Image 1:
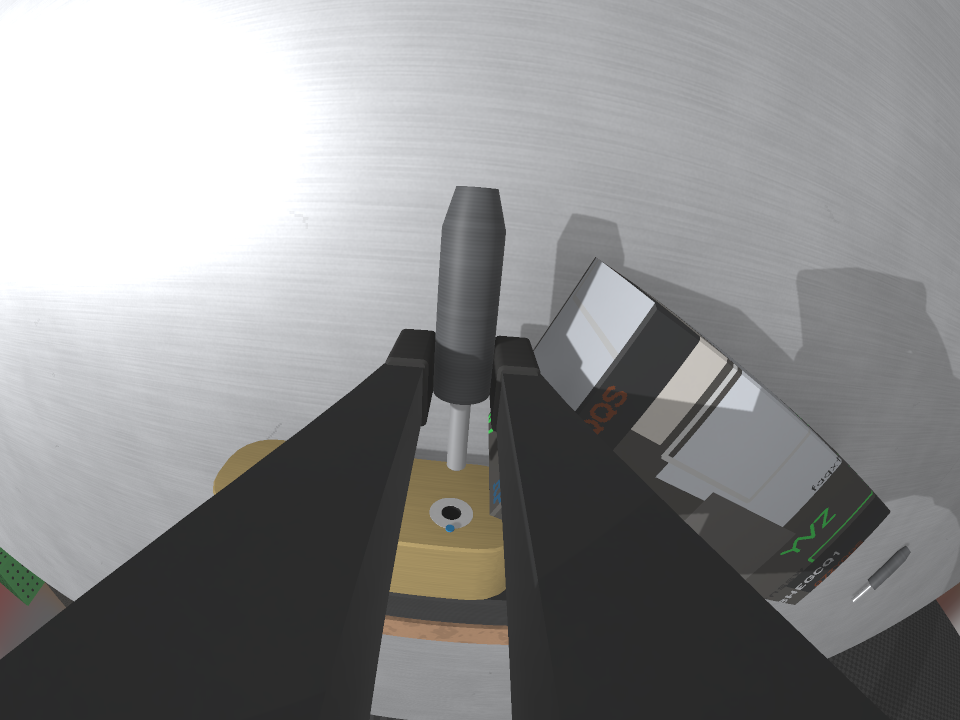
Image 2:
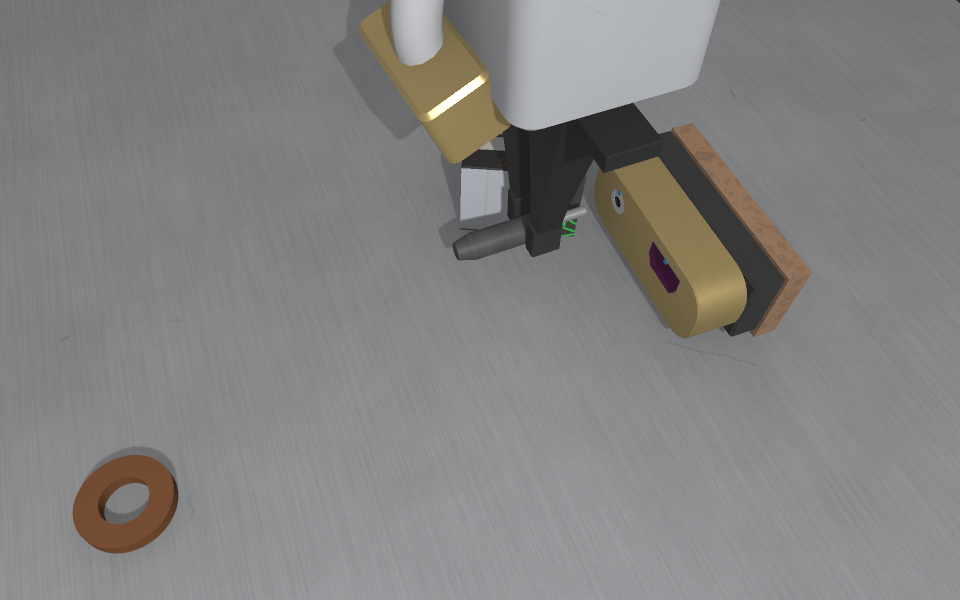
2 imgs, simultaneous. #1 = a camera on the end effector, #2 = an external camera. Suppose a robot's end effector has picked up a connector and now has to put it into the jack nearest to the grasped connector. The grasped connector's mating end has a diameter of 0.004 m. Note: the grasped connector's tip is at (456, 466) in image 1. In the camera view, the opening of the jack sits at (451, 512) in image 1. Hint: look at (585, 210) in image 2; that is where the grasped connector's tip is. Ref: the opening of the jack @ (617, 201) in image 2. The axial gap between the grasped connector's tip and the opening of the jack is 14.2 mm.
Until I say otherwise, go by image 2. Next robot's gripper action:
Tilt the connector's tail end 2 degrees up in the image, pivoting on its tip. Then push it straight in.
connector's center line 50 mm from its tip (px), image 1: (475, 217)
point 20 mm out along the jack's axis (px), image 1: (457, 444)
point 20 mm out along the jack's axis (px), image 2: (572, 214)
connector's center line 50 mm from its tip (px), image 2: (468, 247)
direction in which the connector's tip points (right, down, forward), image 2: [0.92, -0.31, 0.22]
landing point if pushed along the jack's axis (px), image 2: (617, 201)
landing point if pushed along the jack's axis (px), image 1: (451, 513)
